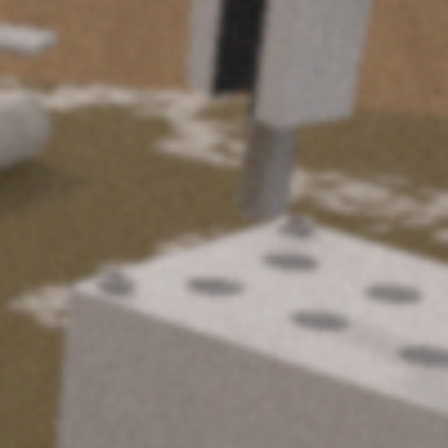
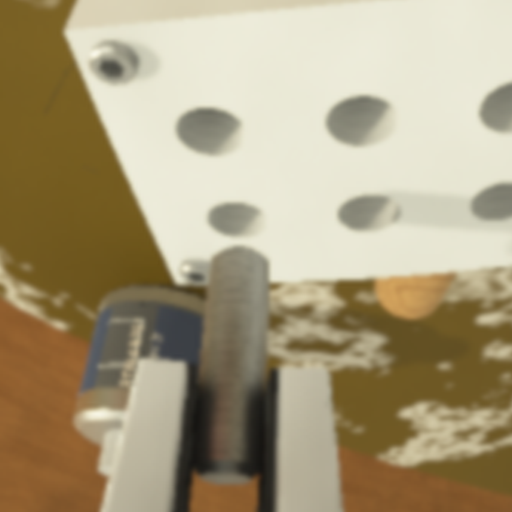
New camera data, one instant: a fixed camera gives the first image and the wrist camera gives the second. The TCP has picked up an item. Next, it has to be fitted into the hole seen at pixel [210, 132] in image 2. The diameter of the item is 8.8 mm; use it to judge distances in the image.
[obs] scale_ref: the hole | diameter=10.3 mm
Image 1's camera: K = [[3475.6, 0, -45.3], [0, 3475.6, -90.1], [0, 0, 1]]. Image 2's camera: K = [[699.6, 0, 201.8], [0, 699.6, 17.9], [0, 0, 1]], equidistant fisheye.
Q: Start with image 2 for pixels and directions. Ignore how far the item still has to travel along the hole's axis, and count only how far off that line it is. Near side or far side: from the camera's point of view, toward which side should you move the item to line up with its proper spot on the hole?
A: Near side
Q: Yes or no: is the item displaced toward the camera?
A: No
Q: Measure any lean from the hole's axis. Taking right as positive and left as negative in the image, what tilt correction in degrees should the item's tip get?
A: 3°
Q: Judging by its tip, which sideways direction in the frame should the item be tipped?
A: Right
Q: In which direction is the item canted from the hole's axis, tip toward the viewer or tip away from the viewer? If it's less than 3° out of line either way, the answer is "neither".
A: neither
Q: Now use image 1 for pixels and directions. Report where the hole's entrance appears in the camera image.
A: [290, 261]
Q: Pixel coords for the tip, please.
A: [262, 214]
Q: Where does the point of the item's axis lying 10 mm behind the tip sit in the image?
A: [268, 158]
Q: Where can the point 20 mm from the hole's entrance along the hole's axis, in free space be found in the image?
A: [300, 151]
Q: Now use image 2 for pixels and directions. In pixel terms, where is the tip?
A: [240, 256]
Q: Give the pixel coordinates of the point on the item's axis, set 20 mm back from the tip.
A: [232, 382]
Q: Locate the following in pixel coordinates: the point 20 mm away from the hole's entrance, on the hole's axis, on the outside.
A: [191, 248]
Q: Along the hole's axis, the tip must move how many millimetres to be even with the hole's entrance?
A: 12 mm
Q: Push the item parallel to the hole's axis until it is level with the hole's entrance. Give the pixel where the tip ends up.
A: [247, 192]
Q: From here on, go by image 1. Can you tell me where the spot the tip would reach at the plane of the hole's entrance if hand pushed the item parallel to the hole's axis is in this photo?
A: [256, 282]
